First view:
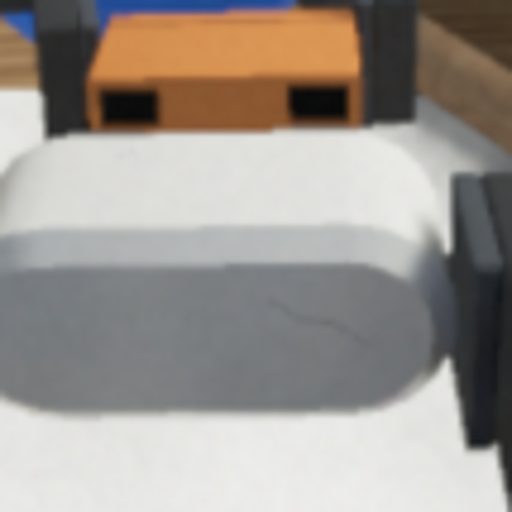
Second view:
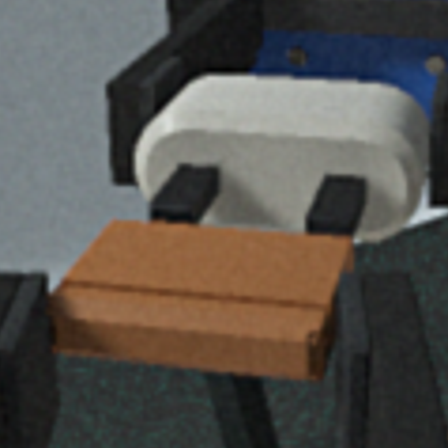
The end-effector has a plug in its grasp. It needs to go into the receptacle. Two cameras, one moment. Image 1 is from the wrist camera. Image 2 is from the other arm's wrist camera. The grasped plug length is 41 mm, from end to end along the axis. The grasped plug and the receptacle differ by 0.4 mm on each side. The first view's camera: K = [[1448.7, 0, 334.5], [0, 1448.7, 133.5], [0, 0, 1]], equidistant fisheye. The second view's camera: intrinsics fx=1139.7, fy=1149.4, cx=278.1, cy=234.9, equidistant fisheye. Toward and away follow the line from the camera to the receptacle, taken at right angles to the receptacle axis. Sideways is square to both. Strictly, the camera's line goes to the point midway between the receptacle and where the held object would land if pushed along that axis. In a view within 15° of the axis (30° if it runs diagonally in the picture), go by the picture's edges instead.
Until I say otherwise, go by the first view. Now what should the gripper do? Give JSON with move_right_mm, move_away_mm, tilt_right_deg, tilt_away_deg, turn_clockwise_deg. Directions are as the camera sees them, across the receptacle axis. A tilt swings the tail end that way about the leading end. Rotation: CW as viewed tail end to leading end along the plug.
{"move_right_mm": 0.0, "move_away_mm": -0.3, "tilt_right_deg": 0, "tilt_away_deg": 0, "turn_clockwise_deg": 0}
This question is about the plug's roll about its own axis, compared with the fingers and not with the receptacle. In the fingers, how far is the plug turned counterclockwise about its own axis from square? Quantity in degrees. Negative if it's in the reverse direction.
0
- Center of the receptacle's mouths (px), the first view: [223, 105]
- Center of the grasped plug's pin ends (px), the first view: [219, 144]
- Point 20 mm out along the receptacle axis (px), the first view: [215, 179]
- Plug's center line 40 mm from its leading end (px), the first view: [197, 335]
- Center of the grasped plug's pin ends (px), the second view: [247, 226]
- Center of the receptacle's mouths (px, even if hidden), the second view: [229, 254]
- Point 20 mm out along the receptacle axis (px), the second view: [262, 197]
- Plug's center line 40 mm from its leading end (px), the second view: [300, 132]
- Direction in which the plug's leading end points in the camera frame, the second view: [-0.20, 0.39, -0.90]
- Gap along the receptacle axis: 10.3 mm
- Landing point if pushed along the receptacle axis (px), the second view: [229, 257]
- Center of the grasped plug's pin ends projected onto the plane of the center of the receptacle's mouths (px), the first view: [223, 108]
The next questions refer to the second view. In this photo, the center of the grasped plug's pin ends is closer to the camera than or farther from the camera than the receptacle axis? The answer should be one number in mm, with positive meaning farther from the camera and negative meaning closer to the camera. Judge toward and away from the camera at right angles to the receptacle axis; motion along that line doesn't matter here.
+0.3
